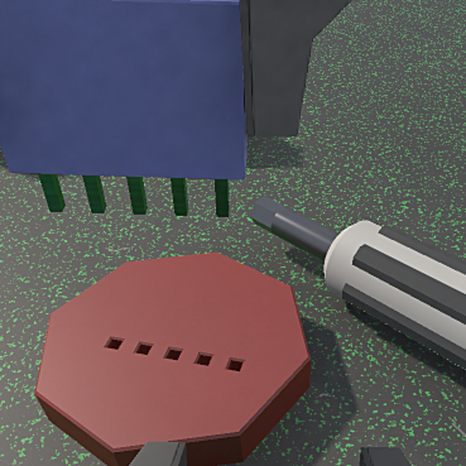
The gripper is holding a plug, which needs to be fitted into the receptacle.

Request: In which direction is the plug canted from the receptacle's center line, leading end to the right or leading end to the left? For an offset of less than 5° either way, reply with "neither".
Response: neither
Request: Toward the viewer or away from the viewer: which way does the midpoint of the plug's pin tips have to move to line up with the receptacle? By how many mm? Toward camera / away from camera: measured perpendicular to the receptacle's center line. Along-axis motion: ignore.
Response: toward, 0.1 mm
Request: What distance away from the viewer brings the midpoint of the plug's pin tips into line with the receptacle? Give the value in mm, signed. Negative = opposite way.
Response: -0.1
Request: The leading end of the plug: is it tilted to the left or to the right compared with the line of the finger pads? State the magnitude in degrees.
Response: left, 3°
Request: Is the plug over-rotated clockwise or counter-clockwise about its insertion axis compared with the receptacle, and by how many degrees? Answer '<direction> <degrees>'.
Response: counter-clockwise 14
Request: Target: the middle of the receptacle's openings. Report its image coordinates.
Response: (173, 353)
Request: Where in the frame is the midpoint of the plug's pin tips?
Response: (140, 210)
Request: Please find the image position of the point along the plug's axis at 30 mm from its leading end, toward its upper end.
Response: (111, 44)
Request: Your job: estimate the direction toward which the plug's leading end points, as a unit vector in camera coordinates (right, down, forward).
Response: [-0.02, 0.68, 0.73]
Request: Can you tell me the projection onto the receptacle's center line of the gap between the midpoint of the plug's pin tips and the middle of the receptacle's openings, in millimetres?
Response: 40.8 mm
